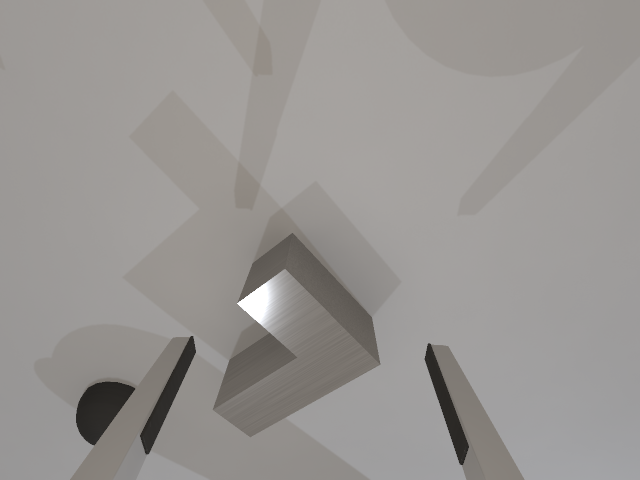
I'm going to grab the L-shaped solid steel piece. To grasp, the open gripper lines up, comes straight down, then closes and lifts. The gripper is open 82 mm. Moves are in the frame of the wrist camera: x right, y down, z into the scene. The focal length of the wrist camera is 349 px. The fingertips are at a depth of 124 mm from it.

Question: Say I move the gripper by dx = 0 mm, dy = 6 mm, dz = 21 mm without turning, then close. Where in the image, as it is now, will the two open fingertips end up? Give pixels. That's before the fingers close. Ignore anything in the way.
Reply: [214, 343] and [411, 349]

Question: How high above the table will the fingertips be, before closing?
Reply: 32 mm

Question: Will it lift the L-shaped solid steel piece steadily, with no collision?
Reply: No.
